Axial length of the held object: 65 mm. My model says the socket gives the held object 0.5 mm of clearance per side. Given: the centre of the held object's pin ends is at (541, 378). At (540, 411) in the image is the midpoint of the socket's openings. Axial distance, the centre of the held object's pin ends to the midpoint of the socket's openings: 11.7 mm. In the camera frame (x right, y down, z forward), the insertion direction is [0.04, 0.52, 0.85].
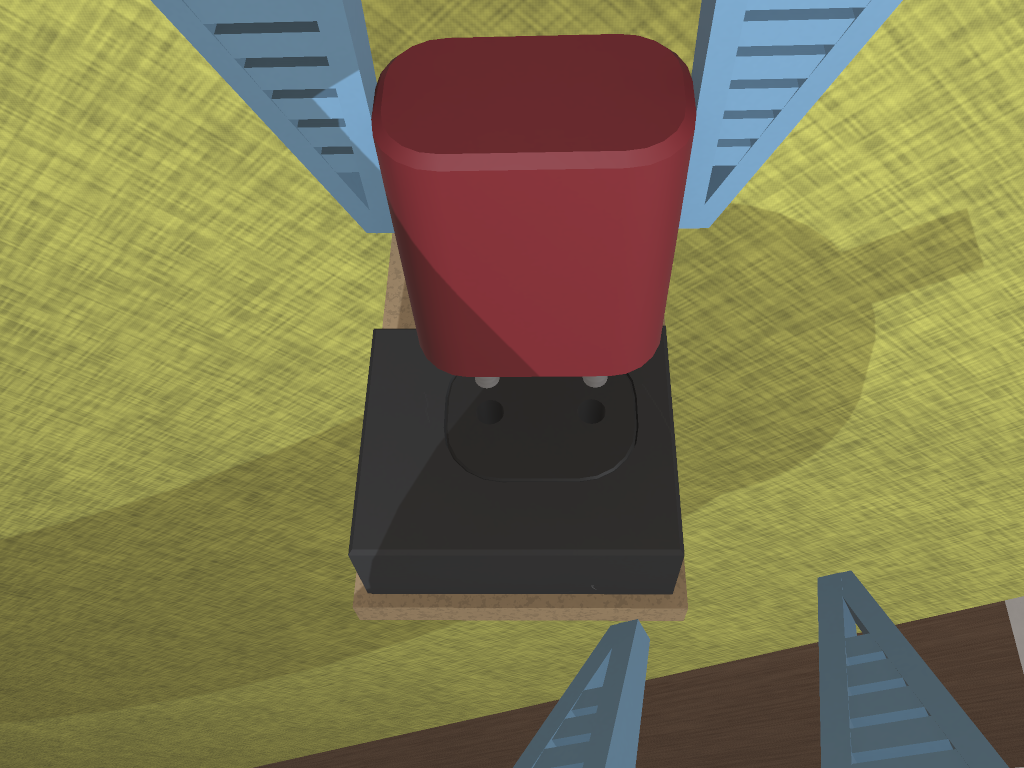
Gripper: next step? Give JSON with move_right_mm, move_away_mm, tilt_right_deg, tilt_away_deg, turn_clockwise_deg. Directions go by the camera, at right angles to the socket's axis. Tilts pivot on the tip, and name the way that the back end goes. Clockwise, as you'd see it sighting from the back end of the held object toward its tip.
{"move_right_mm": -0.3, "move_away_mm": 0.0, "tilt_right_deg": 0, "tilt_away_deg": 0, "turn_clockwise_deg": 0}

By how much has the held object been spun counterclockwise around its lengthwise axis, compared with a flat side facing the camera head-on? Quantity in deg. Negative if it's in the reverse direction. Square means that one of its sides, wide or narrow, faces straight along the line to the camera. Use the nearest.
-2
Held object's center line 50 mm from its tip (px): (535, 180)
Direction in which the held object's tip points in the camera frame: [0.04, 0.52, 0.85]
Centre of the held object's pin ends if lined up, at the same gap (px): (539, 378)
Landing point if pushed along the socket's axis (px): (542, 411)
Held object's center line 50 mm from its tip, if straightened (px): (534, 180)
